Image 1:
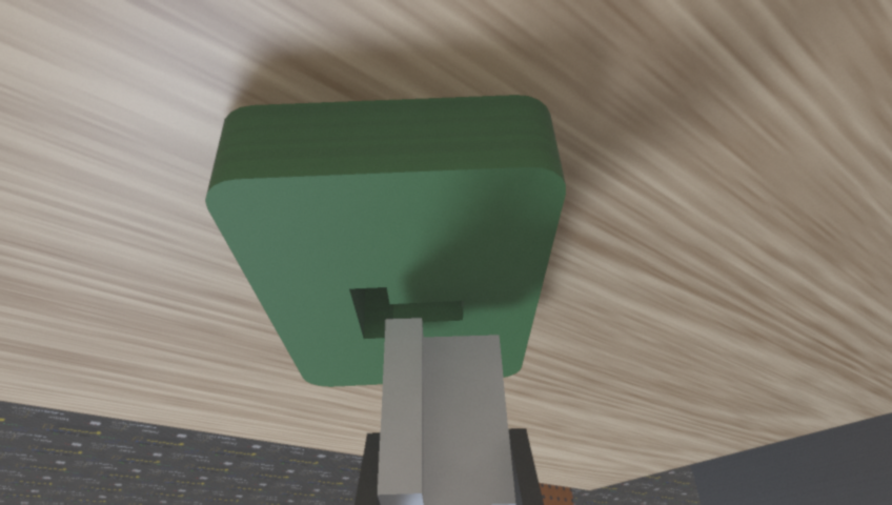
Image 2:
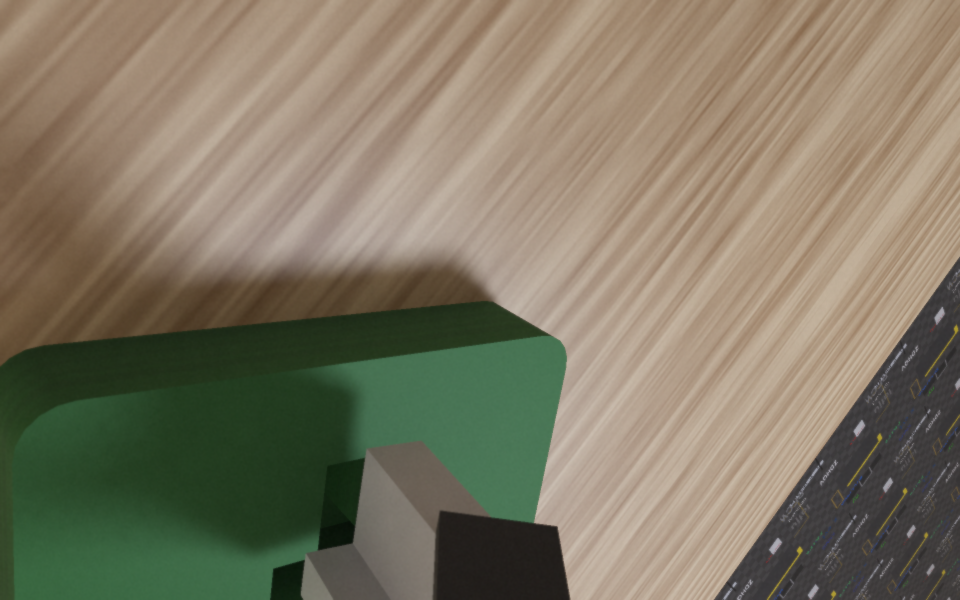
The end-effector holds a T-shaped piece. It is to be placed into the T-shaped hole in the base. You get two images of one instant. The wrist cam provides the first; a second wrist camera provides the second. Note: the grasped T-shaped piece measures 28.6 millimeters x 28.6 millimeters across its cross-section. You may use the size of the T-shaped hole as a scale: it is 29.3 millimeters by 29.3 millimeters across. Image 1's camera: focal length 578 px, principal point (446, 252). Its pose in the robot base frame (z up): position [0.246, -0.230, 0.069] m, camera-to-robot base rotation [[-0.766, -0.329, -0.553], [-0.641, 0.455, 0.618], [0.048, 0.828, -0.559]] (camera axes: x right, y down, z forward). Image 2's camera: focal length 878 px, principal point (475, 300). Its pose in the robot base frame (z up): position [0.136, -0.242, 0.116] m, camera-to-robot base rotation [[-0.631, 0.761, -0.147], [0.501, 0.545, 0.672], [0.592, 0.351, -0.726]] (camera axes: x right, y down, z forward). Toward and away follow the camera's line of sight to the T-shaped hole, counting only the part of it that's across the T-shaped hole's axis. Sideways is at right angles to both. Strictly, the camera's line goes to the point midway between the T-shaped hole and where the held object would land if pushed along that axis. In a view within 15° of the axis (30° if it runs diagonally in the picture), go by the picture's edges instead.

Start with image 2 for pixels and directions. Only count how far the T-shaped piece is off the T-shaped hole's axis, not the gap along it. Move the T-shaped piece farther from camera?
Yes
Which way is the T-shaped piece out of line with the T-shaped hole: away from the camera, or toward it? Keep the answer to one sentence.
It is out of line toward the camera.
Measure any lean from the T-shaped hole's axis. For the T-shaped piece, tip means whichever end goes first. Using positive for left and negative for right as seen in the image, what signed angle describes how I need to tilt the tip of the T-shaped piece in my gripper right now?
5.2°
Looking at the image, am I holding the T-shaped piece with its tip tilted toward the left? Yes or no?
No
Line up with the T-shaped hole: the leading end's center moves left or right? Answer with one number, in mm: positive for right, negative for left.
-6.6
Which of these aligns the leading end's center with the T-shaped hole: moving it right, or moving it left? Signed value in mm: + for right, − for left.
-6.6
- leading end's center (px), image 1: (444, 347)
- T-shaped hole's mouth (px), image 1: (410, 313)
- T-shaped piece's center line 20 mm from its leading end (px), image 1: (446, 418)
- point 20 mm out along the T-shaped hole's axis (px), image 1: (411, 382)
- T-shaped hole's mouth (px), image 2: (346, 526)
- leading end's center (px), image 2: (383, 513)
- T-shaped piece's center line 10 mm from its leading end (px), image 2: (408, 545)
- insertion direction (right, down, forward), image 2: [-0.59, -0.35, 0.73]
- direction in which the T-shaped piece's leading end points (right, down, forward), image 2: [-0.51, -0.38, 0.78]
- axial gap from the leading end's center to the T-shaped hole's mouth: 10.1 mm
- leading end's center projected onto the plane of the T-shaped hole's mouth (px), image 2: (356, 485)
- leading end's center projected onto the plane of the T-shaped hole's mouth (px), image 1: (442, 313)
